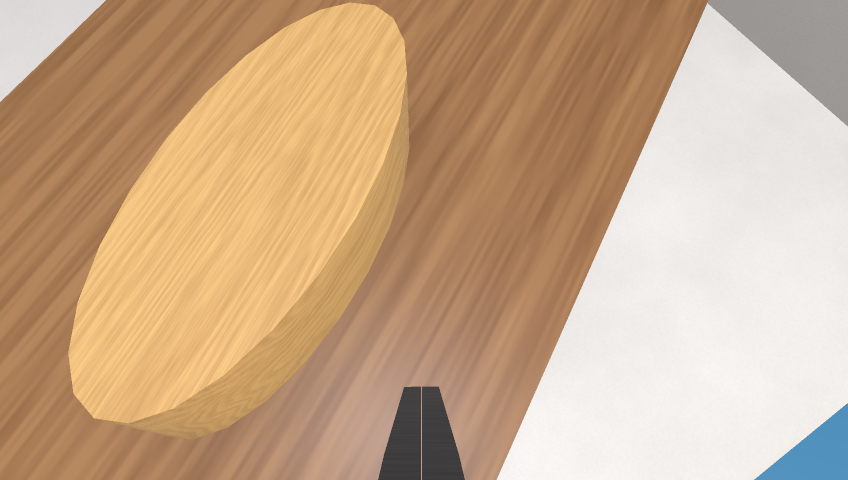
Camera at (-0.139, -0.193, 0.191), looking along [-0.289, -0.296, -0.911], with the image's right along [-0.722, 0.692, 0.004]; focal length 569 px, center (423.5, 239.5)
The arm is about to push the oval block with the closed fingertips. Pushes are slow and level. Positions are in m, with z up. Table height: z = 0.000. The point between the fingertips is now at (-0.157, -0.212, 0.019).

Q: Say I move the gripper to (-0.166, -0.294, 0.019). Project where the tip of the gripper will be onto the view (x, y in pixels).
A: (274, 202)

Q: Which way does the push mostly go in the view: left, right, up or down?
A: up

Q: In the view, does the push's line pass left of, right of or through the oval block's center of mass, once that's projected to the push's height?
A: Through it

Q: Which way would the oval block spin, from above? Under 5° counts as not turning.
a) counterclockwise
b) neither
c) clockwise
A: b
